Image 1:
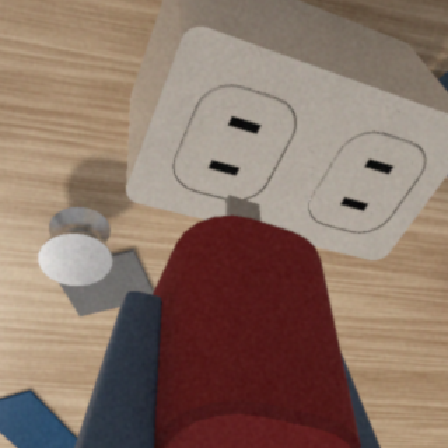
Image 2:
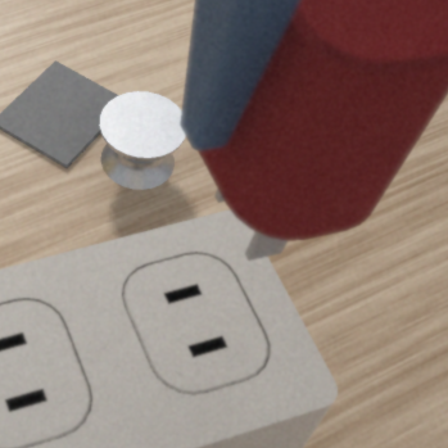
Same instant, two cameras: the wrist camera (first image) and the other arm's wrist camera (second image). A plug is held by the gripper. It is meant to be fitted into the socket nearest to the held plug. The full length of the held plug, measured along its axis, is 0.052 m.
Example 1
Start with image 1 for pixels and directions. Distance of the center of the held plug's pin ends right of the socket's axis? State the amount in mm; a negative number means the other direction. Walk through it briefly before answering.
Tip at (229, 225), socket at (234, 147)
Gap along the axis ≈ 30.5 mm
Pushed straight in, it lands at (216, 141)
Its miss has a component of 16.7 px left
Scale that way ≈ 4.23 px/mm
Offset = 16.7 / 4.23 = 3.9 mm
So: -3.9
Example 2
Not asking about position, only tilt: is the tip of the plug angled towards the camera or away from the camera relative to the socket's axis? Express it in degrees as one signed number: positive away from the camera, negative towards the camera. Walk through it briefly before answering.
Tip at (229, 225)
30 mm back along its center line: (234, 346)
If it were straight, that would be at (250, 349)
The difference has a component of 5.4 px towards the camera
At about 4.0 px/mm, that's 5.4 / 4.0 = 1.4 mm
Its back end leans asin(1.4 / 30) = 3° that way, so its tip points away from the camera
So: 3
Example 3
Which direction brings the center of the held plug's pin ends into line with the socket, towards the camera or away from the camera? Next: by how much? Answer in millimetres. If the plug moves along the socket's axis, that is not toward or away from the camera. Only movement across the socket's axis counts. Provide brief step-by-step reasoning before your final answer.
Image 1: tip at (229, 225), socket at (234, 147)
Image 2: tip at (246, 225), socket at (195, 319)
Let g be the gap along the axis, d the offset away from image 1's camera, and s the offset to the right in image 1
s ≈ -4.0 mm
In image 1 it looks 14.8 mm out along the axis: 0.55 g + 0.83 d + 0.02 s = 14.8
In image 2 it looks 3.7 mm across the axis (right is positive): -0.93 d - 0.37 s = 3.7
Solving: g = 30.7 mm, d = -2.4 mm
So: away, 2.4 mm
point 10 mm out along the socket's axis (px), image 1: (239, 171)
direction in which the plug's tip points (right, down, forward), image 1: [-0.03, -0.60, 0.80]
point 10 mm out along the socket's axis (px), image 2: (203, 293)
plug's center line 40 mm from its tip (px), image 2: (328, 50)
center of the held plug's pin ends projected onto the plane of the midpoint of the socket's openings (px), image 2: (216, 313)
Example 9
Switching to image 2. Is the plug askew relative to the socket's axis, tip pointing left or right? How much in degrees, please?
left, 4°
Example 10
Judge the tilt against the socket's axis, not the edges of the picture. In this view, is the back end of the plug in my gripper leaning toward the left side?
No
